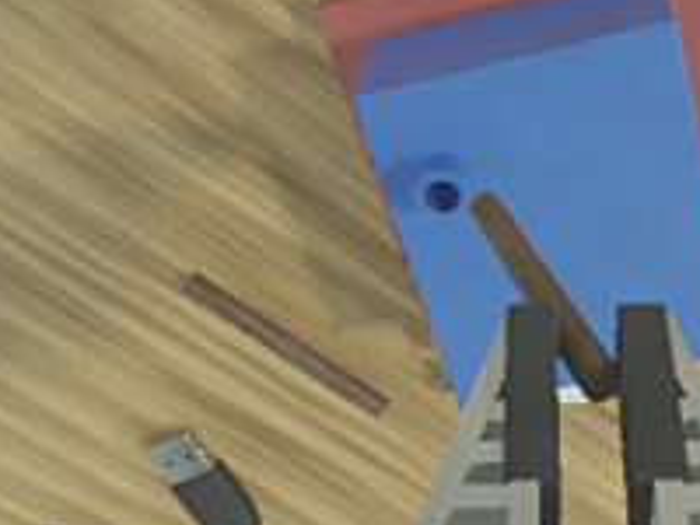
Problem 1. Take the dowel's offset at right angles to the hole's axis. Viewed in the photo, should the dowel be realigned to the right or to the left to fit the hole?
Left
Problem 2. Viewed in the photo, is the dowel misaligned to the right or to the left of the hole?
Right
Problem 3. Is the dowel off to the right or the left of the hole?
It's off to the right.
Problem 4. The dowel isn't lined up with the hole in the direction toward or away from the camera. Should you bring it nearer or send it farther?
Farther
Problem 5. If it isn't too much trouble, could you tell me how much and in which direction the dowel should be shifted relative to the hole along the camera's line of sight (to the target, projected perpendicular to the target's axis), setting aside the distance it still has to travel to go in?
4 mm away from the camera
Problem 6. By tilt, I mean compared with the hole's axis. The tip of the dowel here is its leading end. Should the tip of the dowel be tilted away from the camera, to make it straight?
No
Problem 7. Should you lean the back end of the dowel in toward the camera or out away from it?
away
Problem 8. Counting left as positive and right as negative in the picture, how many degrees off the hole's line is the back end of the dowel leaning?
-17°
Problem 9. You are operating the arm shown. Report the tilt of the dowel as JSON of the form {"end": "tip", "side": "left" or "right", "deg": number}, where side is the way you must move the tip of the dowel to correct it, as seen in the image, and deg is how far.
{"end": "tip", "side": "right", "deg": 17}
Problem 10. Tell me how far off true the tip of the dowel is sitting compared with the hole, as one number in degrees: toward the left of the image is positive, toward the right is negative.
17°
